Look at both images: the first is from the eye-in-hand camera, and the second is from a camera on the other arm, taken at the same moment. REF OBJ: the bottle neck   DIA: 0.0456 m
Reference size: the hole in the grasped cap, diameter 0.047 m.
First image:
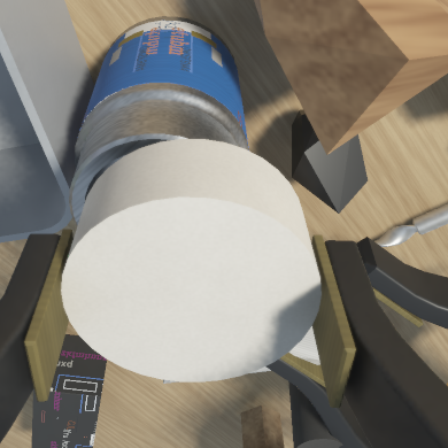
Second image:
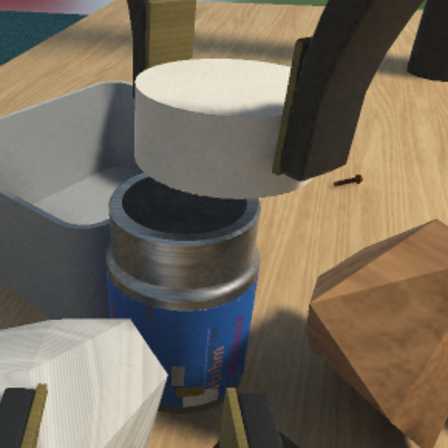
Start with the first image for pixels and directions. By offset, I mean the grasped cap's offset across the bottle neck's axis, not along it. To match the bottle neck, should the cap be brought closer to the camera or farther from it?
Farther
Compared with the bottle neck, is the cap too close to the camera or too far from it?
Too close
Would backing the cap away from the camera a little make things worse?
No
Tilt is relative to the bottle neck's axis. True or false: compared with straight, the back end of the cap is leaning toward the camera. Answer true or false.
true
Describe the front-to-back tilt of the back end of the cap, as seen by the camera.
Leaning toward the camera
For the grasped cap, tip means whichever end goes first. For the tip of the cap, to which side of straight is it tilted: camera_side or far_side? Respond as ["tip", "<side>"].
["tip", "far_side"]
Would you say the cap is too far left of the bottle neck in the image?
No
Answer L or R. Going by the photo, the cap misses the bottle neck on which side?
R
